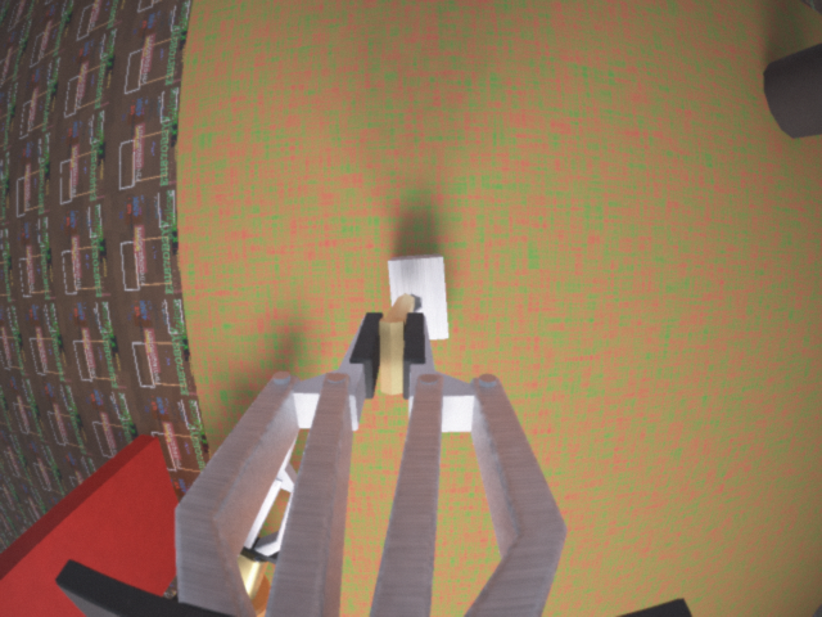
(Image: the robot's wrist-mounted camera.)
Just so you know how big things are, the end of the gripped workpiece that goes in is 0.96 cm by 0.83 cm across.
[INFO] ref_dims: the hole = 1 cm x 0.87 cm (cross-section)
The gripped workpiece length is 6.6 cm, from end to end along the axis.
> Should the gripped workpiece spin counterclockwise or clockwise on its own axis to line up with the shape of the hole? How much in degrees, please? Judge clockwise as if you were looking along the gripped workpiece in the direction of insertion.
4° counterclockwise

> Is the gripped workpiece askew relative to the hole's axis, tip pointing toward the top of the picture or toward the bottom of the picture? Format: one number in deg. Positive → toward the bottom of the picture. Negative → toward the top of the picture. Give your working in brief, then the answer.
Tip at (405, 302)
50 mm back along its center line: (395, 325)
If it were straight, that would be at (401, 324)
The difference has a component of 0.6 px toward the bottom of the picture
At about 2.56 px/mm, that's 0.6 / 2.56 = 0.2 mm
Its back end leans asin(0.2 / 50) = 0° that way
Answer: 0

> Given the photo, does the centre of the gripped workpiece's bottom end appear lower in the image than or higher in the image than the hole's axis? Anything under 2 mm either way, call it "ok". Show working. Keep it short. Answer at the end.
Tip at (405, 302), hole at (412, 303)
Gap along the axis ≈ 12.3 mm
Pushed straight in, it lands at (406, 298)
Its miss has a component of 5.0 px toward the top of the picture
Scale that way ≈ 1.85 px/mm
Offset = 5.0 / 1.85 = 2.7 mm
Answer: higher

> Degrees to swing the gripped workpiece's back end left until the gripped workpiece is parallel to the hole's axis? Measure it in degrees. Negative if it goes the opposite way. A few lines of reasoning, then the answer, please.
Tip at (405, 302)
50 mm back along its center line: (395, 325)
If it were straight, that would be at (401, 324)
The difference has a component of 5.7 px left
At about 2.62 px/mm, that's 5.7 / 2.62 = 2.2 mm
Its back end leans asin(2.2 / 50) = 3° that way, so its tip points right
Answer: -3
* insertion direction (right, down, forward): [0.02, -0.19, 0.98]
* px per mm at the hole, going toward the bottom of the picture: 1.8
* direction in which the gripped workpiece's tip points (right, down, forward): [0.06, -0.19, 0.98]
